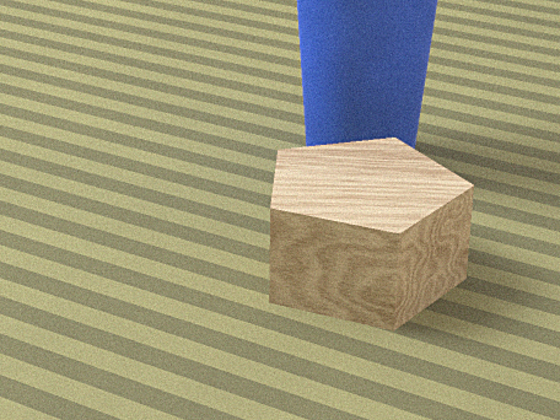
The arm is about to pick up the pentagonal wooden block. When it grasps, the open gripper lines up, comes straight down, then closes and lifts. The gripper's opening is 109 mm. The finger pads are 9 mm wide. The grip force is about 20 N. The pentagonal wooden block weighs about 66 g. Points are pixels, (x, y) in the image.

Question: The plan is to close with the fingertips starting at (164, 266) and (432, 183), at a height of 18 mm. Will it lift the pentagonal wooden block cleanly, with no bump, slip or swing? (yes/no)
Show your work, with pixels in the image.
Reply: Way in: clear.
The fingers overlap it by 18 mm from their tips.
Width at the pads: 57 mm
Once gripped, the pads press on it about 20° from head-on.
Weight: about 66 g
Center of mass: (360, 228), 13 mm horizontally from the middle of where it's gripped
The pads can hold that.
Answer: yes
